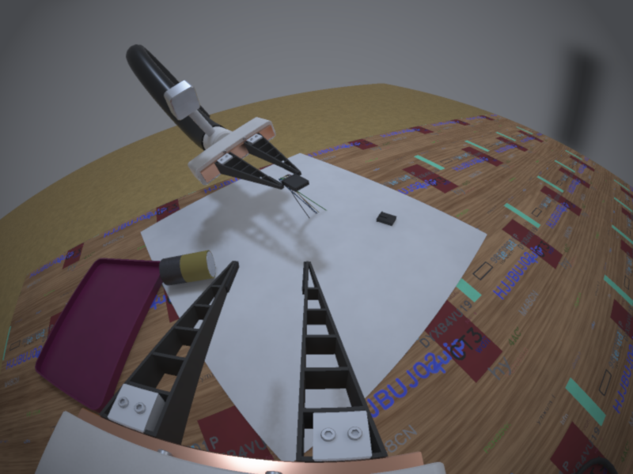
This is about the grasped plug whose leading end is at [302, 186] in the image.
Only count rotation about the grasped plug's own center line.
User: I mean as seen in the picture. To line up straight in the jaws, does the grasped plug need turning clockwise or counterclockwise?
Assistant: Counterclockwise
